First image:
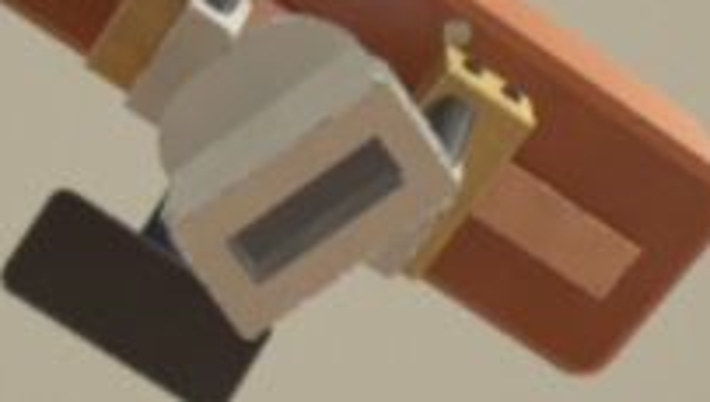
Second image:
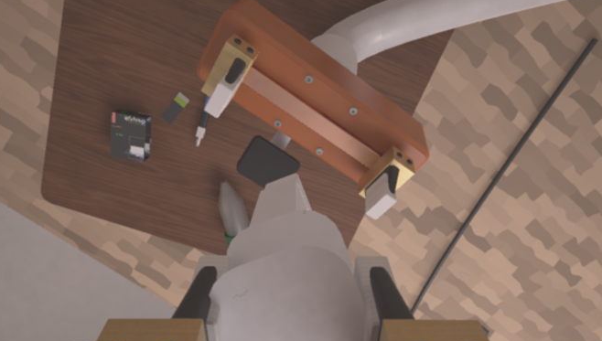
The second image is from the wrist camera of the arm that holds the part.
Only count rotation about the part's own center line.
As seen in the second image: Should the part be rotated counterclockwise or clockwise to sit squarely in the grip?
clockwise
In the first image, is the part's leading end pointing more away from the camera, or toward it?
toward
